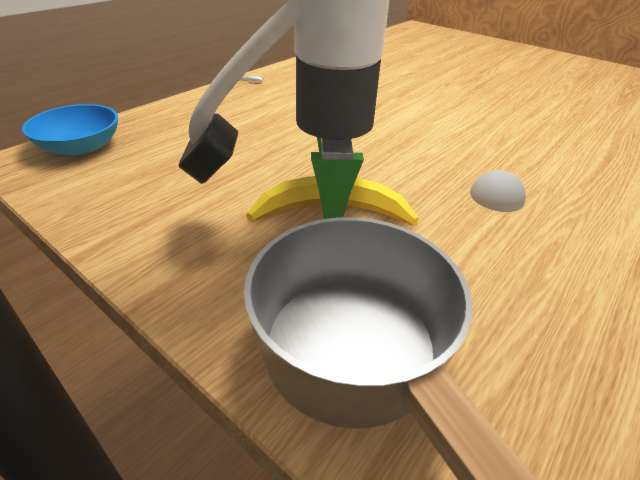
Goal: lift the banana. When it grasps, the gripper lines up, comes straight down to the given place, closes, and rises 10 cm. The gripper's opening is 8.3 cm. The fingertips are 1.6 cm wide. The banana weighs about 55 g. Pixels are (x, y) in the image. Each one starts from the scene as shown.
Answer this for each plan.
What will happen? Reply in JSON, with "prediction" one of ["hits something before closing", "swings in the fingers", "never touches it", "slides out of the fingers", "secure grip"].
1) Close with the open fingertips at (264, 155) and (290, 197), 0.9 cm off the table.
{"prediction": "hits something before closing"}
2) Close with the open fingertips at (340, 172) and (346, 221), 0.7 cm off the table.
{"prediction": "secure grip"}
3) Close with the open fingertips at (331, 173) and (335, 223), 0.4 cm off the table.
{"prediction": "secure grip"}
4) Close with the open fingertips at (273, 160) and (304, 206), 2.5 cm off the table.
{"prediction": "never touches it"}
